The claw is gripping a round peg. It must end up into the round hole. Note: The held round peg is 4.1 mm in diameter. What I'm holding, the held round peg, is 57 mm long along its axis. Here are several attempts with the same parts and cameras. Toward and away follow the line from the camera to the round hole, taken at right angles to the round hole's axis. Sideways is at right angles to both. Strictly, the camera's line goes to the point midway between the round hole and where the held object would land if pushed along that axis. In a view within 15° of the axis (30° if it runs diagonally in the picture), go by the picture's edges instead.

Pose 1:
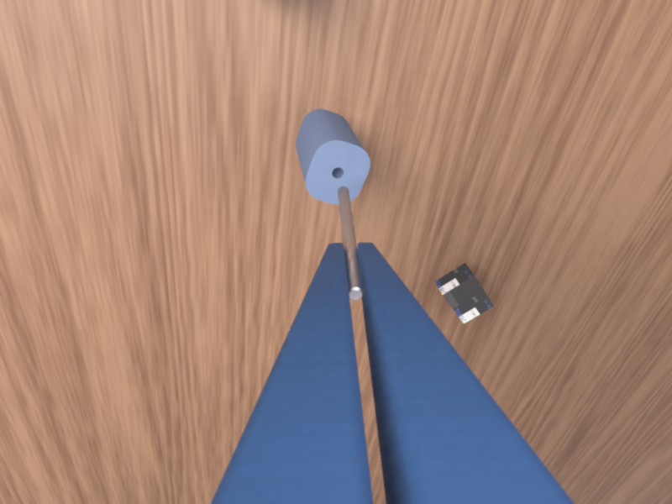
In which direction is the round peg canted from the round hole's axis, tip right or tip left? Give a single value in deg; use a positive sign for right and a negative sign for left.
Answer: 7.1

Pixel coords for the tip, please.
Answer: [343, 190]

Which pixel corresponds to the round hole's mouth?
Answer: [337, 172]

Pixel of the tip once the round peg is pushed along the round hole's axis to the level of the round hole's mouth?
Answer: [336, 176]

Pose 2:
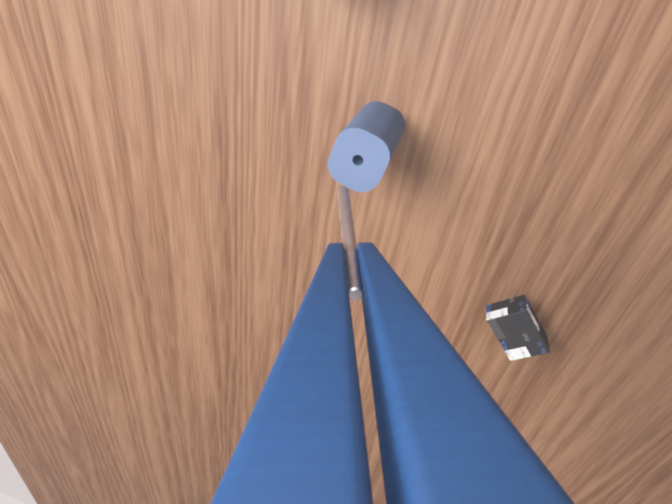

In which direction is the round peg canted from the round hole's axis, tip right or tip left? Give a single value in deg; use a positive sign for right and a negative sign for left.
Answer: -18.4

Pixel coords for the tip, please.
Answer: [343, 190]

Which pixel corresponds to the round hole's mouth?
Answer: [357, 160]

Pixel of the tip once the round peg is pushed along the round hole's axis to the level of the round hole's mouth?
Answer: [357, 167]

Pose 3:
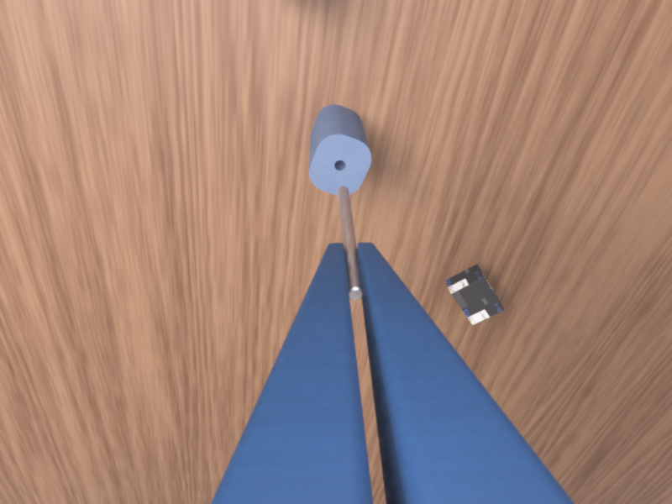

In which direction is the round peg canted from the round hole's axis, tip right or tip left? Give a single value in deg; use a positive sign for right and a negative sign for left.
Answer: 0.0

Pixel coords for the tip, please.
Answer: [343, 190]

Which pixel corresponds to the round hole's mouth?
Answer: [340, 165]

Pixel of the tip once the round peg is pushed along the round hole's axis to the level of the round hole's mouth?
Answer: [340, 165]
